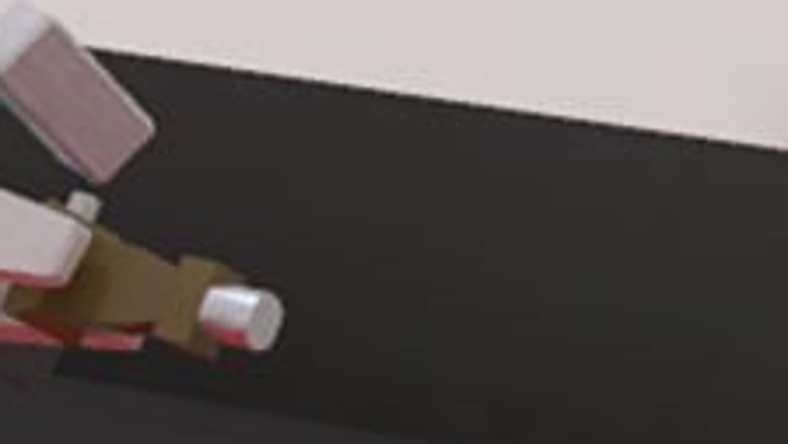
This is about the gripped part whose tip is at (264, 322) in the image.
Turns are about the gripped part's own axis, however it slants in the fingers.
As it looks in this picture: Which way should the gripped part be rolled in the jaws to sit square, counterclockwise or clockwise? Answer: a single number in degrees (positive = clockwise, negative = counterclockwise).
9
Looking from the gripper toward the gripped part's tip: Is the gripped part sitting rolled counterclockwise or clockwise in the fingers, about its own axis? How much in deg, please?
Clockwise, 9°
